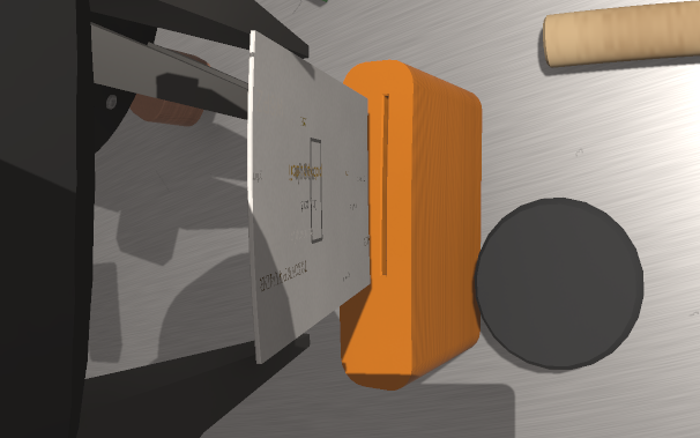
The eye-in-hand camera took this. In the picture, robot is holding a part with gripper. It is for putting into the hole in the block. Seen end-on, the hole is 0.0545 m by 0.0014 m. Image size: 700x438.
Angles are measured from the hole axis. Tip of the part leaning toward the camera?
No
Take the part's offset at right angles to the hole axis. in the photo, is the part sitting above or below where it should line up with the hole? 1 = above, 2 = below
2
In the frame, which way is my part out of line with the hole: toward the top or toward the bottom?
bottom
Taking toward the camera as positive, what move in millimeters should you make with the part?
0.8 mm
